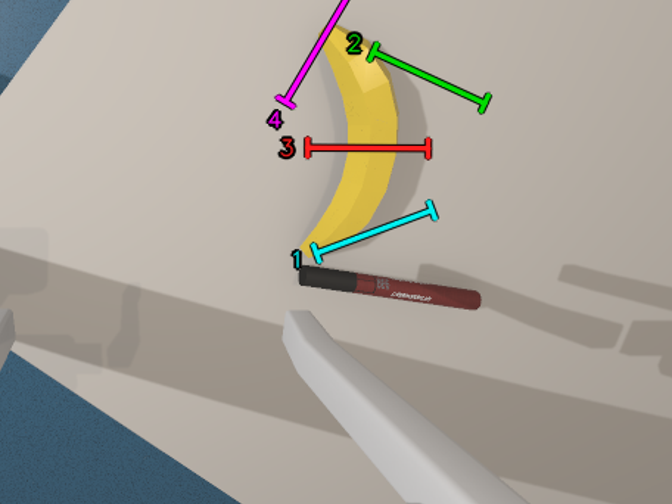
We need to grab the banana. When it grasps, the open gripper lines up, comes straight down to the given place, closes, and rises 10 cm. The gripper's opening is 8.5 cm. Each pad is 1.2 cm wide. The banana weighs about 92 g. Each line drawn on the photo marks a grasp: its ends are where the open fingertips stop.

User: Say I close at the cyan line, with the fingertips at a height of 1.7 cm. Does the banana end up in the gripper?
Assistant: No
